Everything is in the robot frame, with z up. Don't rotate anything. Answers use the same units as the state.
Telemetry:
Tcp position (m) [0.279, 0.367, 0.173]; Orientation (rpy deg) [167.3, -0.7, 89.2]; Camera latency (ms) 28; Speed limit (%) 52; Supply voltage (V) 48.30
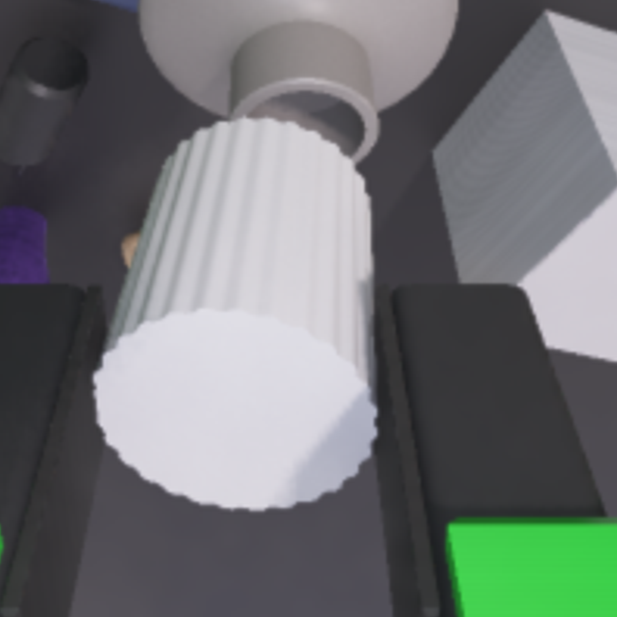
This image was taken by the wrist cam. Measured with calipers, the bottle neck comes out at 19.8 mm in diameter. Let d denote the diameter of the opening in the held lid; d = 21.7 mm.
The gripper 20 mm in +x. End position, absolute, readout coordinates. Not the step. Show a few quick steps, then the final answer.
Now at [0.279, 0.367, 0.173]
Move by [0.020, 0.000, 0.000]
x: 0.279 + 0.020 = 0.299
y: 0.367 + 0.000 = 0.367
z: 0.173 + 0.000 = 0.173
So: [0.299, 0.367, 0.173]
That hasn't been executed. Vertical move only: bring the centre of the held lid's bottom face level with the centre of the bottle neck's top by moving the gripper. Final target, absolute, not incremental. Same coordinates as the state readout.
[0.279, 0.367, 0.164]
